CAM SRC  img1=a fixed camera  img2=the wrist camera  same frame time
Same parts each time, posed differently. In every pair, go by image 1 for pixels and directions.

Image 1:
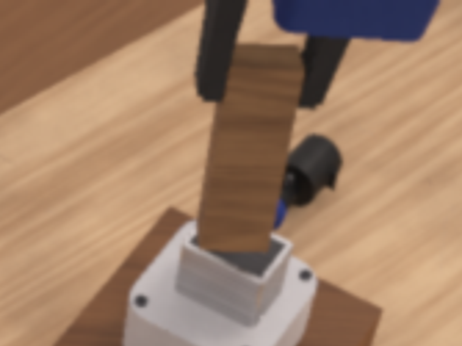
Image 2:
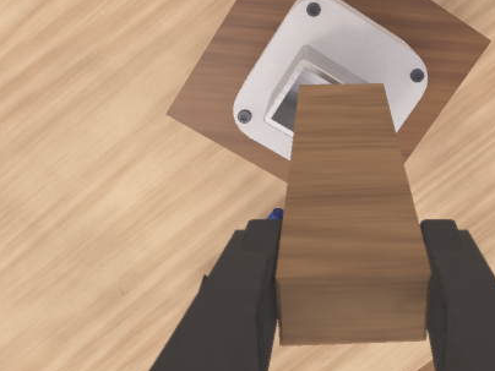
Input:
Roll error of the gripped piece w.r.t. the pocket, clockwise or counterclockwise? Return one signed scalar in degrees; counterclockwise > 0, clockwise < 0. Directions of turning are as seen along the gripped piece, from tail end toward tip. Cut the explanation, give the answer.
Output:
33
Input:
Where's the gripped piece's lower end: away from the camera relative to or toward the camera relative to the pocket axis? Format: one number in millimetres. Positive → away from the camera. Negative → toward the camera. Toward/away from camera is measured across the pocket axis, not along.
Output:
-6.7
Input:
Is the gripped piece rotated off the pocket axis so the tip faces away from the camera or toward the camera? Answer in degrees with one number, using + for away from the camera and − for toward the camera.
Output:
-9
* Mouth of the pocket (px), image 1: (237, 243)
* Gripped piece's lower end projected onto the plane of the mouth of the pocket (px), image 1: (227, 257)

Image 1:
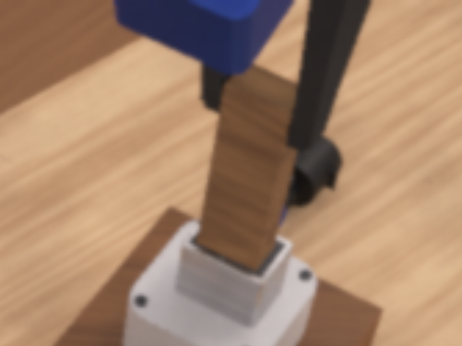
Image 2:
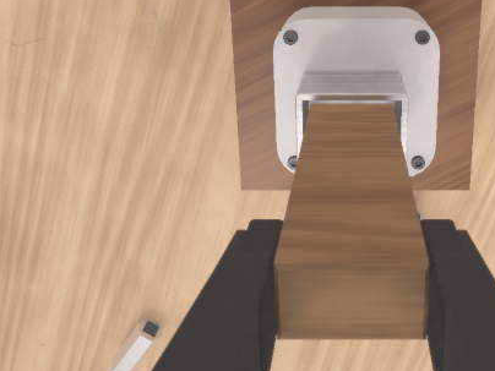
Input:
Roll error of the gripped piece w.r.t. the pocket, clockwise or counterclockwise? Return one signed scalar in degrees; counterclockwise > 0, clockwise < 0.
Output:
0
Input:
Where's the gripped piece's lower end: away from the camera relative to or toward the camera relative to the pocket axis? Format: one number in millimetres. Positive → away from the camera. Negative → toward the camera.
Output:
-1.9
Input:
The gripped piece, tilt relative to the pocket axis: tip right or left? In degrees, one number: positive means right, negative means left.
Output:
0
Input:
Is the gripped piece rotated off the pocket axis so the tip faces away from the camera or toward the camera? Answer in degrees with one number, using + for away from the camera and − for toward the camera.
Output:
0
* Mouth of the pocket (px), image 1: (237, 243)
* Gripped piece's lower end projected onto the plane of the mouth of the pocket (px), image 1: (234, 247)
